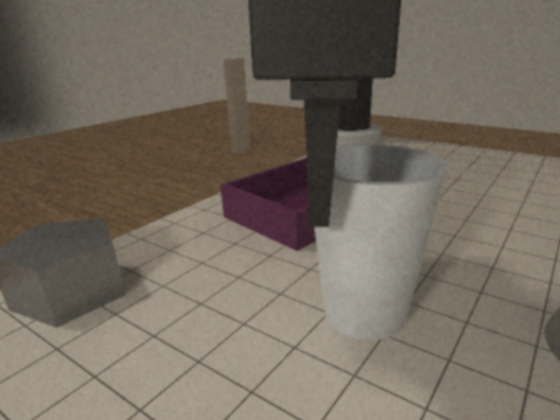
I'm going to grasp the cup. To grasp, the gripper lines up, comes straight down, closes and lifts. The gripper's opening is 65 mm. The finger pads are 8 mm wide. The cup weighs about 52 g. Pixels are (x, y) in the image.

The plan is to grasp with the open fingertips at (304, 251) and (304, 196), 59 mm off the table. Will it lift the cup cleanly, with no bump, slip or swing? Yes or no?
No
